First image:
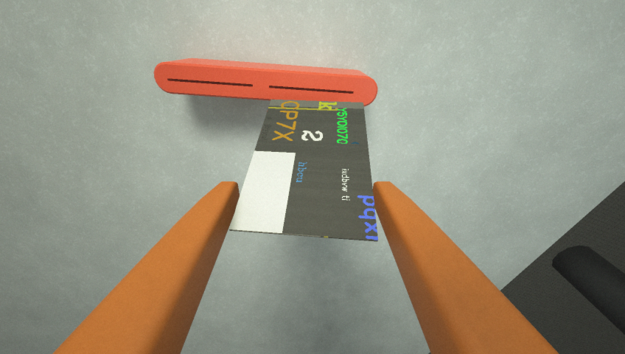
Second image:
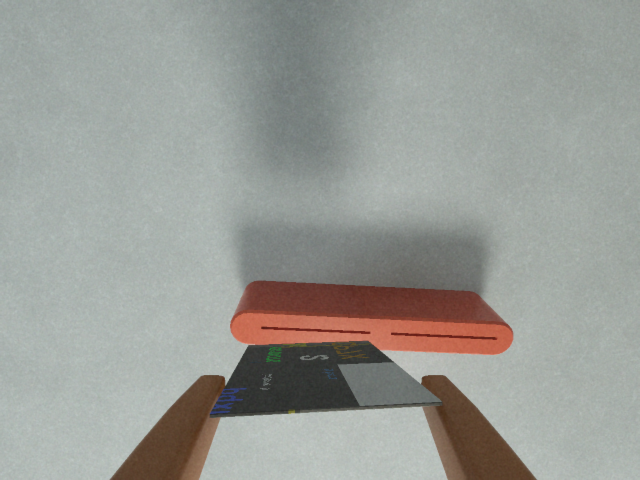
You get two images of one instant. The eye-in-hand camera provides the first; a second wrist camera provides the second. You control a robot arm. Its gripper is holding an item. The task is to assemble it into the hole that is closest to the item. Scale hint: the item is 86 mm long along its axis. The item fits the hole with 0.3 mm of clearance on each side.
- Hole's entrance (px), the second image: (316, 330)
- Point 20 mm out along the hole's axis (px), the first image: (311, 95)
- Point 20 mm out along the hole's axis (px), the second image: (316, 352)
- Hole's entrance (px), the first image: (311, 89)
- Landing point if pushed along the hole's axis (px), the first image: (316, 95)
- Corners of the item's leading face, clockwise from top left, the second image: (251, 344), (365, 340), (365, 342), (251, 346)
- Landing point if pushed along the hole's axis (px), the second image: (309, 324)
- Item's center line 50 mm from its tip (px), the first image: (309, 163)
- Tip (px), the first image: (316, 101)
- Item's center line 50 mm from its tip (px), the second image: (317, 371)
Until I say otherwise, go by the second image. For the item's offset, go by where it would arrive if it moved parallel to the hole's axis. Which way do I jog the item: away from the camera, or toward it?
away
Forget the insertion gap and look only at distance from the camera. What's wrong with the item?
Too close to the camera.
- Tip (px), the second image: (309, 343)
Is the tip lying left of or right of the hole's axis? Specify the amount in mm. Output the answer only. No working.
Left, 3.2 mm
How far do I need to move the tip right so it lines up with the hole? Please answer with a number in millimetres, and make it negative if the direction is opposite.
3.2
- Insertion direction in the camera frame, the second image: [-0.02, -0.26, 0.96]
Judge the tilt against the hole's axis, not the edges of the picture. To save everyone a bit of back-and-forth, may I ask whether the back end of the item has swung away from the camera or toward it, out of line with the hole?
Toward
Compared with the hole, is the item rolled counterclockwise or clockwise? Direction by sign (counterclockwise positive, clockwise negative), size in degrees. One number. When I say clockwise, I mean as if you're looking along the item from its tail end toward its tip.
4
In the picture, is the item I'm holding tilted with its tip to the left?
Yes
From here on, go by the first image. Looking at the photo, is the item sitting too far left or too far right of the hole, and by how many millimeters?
Too far right, 3.2 mm
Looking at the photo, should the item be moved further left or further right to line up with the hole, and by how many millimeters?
Further left, 3.2 mm
